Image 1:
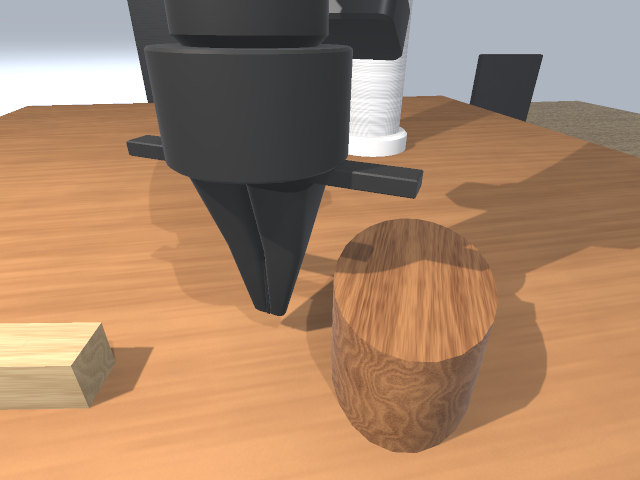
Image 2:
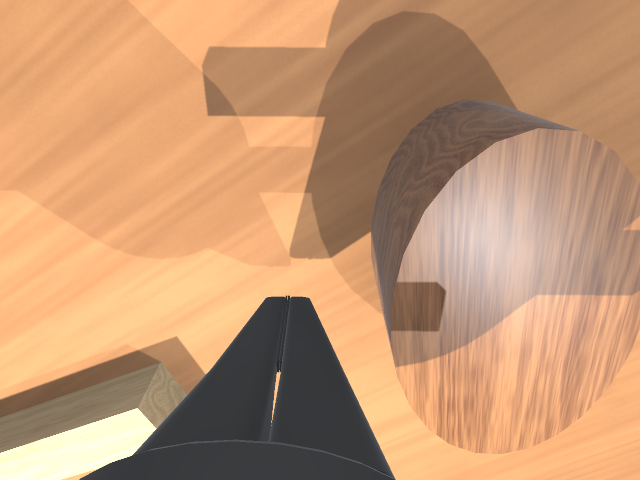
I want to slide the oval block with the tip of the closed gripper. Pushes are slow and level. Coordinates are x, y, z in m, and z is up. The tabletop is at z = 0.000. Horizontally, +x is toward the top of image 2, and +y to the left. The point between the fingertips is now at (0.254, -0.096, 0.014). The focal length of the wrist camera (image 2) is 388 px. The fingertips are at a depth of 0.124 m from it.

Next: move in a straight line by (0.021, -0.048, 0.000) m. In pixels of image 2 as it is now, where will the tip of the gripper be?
(446, 242)

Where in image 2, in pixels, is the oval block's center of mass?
(482, 280)

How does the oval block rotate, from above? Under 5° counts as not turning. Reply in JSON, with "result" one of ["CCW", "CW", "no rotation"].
{"result": "CW"}

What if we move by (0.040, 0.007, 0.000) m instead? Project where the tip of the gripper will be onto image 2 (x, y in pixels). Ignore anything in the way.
(256, 181)
